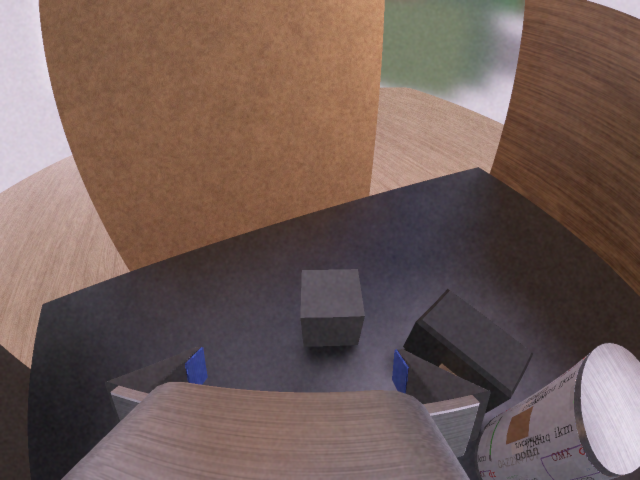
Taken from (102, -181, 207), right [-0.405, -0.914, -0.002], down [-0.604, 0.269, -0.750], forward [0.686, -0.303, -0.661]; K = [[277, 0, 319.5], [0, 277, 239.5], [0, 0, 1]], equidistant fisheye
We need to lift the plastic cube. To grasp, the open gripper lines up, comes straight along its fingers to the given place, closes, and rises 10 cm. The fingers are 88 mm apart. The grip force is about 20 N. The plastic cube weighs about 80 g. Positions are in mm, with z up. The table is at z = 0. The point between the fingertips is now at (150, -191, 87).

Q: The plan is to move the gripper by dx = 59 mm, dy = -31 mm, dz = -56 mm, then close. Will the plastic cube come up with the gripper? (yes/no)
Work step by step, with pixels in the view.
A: Open fingertips: (254, 314) and (370, 313)
Their height above the table: 31 mm
Way in: clear.
The fingers overlap it by 17 mm from their tips.
Width at the pads: 45 mm
Once gripped, the pads press on it head-on.
Weight: about 80 g
Center of mass: (330, 308)
The pads can hold that.
Answer: yes

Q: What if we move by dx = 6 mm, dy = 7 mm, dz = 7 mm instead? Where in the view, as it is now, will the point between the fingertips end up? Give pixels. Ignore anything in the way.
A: (275, 356)

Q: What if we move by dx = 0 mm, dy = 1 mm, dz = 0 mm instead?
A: (295, 369)

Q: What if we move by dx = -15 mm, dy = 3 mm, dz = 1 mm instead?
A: (302, 399)

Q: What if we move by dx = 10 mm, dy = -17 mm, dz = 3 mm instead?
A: (322, 335)

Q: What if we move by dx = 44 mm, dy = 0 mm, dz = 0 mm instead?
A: (267, 297)

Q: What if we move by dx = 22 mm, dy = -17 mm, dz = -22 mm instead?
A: (313, 340)

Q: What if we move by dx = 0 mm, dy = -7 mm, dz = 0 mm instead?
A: (311, 363)

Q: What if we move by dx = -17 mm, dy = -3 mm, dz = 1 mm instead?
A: (318, 398)
